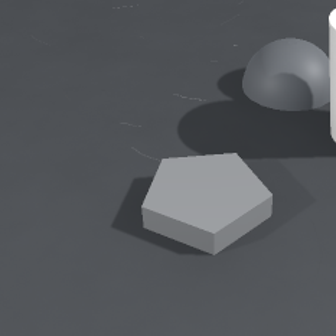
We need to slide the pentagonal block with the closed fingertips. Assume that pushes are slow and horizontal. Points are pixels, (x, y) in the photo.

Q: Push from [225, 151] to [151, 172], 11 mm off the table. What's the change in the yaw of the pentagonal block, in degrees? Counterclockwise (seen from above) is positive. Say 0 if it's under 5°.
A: 15

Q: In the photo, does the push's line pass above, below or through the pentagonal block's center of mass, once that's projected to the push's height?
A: Above it

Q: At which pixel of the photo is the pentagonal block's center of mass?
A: [205, 198]

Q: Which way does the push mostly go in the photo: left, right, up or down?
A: left
